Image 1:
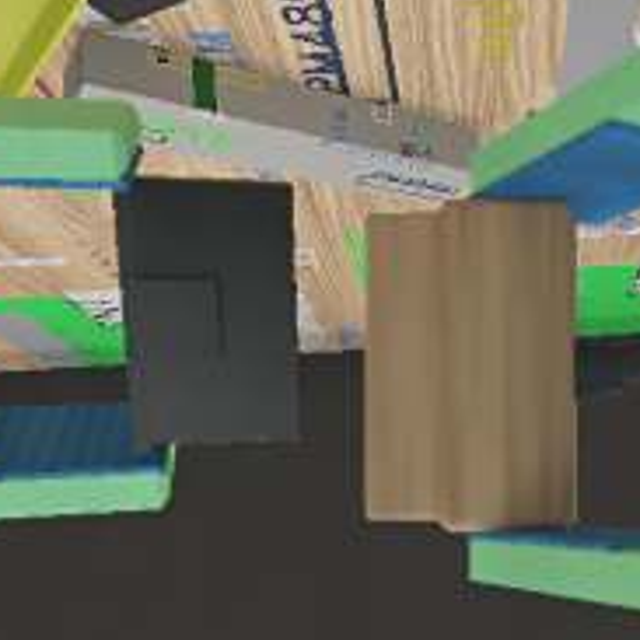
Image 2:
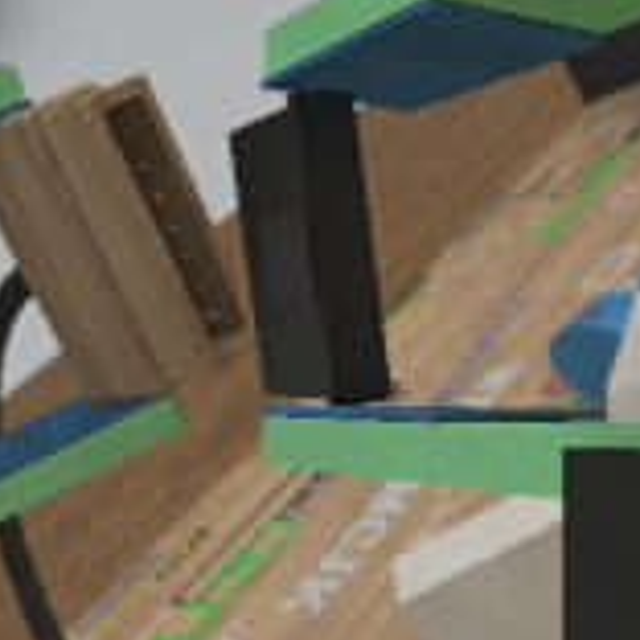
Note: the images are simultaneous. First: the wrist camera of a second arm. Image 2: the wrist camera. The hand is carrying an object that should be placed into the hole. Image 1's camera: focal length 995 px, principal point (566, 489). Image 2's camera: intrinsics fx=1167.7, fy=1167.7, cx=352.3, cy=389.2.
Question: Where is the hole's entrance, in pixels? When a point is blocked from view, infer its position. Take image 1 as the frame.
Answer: (377, 371)
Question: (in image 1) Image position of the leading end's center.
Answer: (294, 312)
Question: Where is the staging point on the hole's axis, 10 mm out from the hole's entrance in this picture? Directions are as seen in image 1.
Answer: (300, 371)
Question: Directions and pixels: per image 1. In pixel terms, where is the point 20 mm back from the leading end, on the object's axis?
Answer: (126, 313)
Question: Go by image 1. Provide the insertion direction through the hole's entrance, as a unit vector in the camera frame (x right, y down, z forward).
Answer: [1.00, 0.00, -0.05]
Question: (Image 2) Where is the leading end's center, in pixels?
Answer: (270, 262)
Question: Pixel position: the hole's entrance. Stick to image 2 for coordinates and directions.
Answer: (179, 224)
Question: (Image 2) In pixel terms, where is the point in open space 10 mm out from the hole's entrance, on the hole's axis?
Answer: (233, 208)
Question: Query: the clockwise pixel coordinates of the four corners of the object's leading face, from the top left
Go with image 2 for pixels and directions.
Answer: (226, 131), (276, 127), (312, 387), (263, 396)
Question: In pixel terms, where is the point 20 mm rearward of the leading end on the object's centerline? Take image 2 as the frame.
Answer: (343, 250)
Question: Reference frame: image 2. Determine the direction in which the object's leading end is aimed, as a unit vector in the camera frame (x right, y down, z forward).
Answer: [-0.46, -0.03, 0.89]
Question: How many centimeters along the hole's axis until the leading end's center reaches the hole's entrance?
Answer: 1.10 cm
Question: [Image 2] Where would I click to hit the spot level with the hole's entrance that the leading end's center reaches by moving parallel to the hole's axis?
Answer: (209, 277)
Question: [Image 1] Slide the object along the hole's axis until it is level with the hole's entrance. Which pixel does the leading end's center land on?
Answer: (378, 311)
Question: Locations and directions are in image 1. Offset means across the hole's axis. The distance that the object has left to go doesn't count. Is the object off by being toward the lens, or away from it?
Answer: Away from the lens, 2.1 mm.
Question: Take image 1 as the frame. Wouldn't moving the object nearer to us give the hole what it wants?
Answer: Yes
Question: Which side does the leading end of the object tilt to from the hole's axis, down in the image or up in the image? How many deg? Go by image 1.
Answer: 0 deg
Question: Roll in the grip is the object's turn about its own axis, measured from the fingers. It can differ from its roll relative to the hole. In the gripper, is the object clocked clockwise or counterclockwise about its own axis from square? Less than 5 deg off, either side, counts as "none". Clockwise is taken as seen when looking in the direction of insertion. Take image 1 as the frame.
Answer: counterclockwise
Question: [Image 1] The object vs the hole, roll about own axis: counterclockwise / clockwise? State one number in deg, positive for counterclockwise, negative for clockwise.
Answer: -20
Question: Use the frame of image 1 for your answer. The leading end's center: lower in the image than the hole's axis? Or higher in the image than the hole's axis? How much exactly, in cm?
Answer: higher, 0.76 cm
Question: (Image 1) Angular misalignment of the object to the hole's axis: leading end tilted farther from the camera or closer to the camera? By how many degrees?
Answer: farther, 24 deg
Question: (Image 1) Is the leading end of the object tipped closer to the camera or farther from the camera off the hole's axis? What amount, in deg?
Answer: farther, 24 deg
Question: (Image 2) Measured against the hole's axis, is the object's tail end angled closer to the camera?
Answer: yes
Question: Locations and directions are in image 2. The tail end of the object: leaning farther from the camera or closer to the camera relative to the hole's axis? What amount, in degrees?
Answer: closer, 24 deg
